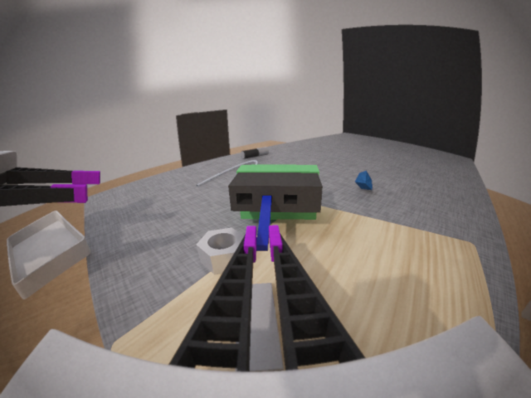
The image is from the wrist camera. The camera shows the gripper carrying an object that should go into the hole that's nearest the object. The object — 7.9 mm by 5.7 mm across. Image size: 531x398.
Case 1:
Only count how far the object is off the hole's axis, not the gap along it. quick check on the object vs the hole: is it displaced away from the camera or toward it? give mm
toward the camera, 1.6 mm
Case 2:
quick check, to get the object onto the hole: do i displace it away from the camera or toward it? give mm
away from the camera, 1.6 mm
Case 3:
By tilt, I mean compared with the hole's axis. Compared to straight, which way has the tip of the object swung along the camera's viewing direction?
Toward the camera
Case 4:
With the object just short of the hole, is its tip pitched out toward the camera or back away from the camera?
Out toward the camera
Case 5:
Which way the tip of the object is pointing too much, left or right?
It points too much to the left.
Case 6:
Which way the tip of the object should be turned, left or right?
It should be turned to the right.
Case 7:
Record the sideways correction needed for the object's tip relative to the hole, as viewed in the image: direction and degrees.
Right, 4°
